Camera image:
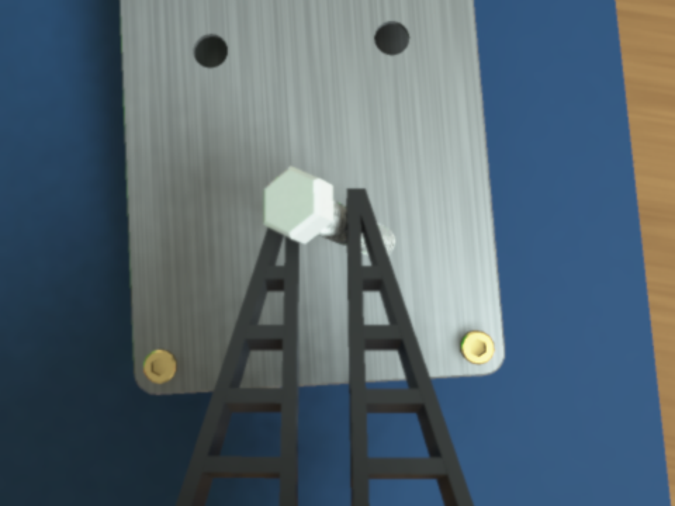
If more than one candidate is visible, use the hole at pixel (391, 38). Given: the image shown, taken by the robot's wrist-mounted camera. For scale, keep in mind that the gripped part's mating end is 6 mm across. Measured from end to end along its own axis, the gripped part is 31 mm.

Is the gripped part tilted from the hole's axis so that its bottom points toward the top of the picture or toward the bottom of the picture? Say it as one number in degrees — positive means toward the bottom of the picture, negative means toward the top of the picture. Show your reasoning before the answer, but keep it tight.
Bottom at (380, 242)
30 mm back along its center line: (293, 203)
If it were straight, that would be at (396, 233)
The difference has a component of 32.4 px toward the top of the picture
At about 7.09 px/mm, that's 32.4 / 7.09 = 4.6 mm
Its top leans asin(4.6 / 30) = 9° that way, so its bottom points toward the bottom of the picture
Answer: 9

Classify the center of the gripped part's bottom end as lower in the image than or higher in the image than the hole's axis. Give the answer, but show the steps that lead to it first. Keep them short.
Bottom at (380, 242), hole at (391, 38)
Gap along the axis ≈ 14.2 mm
Pushed straight in, it lands at (374, 245)
Its miss has a component of 207.6 px toward the bottom of the picture
Scale that way ≈ 5.0 px/mm
Offset = 207.6 / 5.0 = 41.5 mm
Answer: lower

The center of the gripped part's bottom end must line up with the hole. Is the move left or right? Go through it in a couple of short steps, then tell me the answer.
Bottom at (380, 242), hole at (391, 38)
Gap along the axis ≈ 14.2 mm
Pushed straight in, it lands at (374, 245)
Its miss has a component of 19.6 px left
Scale that way ≈ 5.08 px/mm
Offset = 19.6 / 5.08 = 3.9 mm
Answer: right

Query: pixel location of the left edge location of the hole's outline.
(374, 38)

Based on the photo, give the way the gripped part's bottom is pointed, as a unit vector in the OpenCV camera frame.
[0.50, 0.24, 0.83]

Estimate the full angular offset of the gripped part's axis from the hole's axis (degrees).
30 degrees
